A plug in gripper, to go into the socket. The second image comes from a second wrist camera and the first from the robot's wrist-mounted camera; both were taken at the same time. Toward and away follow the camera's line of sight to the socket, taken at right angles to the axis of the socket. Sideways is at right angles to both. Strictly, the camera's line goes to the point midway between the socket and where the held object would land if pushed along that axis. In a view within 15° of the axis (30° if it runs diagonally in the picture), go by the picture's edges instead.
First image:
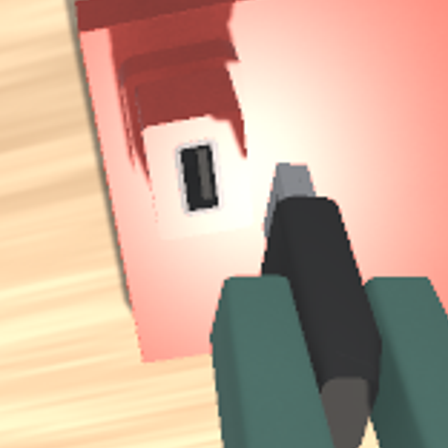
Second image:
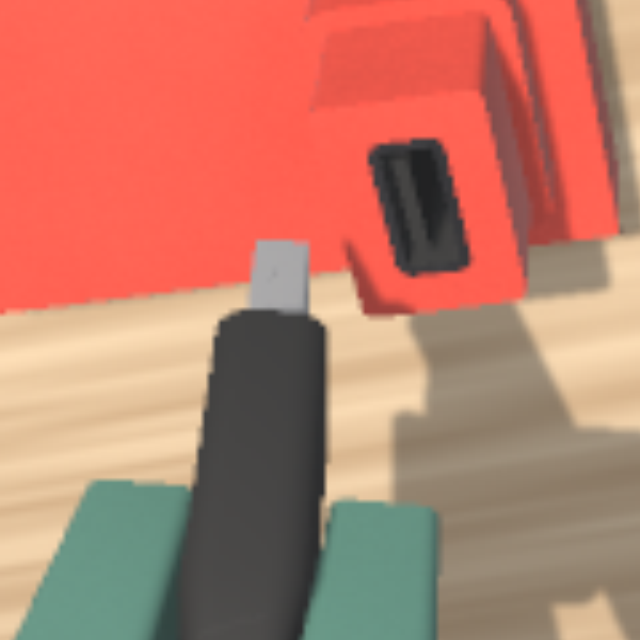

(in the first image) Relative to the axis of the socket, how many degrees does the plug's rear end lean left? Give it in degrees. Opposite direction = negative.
+2
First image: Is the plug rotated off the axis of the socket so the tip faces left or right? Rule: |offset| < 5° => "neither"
neither
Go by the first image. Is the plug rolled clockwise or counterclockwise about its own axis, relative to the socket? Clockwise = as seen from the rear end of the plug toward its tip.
Clockwise
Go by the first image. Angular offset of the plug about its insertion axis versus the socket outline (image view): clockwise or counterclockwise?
clockwise
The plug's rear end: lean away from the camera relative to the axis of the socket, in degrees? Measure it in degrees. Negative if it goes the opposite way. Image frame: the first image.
-2
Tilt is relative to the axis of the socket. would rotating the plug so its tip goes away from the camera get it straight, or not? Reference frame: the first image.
no
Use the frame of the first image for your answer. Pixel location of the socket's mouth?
(199, 178)
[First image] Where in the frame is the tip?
(284, 196)
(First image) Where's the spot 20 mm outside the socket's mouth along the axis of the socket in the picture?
(218, 257)
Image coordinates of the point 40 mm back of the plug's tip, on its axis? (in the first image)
(333, 383)
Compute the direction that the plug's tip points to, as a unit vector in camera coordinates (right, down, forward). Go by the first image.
[0.09, -0.62, 0.78]
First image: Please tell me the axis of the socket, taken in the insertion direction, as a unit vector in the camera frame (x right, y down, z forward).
[0.04, -0.63, 0.77]
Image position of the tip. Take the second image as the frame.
(283, 295)
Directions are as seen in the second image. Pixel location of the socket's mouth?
(420, 208)
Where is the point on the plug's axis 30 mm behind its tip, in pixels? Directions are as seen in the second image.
(255, 554)
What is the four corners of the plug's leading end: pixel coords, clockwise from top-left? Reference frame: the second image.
(255, 237), (310, 240), (309, 351), (256, 349)
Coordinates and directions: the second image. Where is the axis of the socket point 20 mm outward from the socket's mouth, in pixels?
(403, 356)
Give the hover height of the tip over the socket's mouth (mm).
9 mm
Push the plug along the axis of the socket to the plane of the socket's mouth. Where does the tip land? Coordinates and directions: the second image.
(295, 231)
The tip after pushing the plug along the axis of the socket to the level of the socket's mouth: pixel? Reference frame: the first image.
(272, 161)
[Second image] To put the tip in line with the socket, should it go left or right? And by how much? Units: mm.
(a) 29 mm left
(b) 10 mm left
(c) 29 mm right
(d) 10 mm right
d
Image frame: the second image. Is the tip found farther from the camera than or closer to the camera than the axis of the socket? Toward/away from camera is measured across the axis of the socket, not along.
Farther
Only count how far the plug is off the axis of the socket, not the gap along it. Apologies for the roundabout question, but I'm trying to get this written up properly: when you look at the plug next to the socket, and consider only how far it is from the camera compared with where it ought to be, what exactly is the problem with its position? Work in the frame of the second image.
It's too far from the camera
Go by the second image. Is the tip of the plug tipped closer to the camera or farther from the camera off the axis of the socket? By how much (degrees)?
Closer, 1°
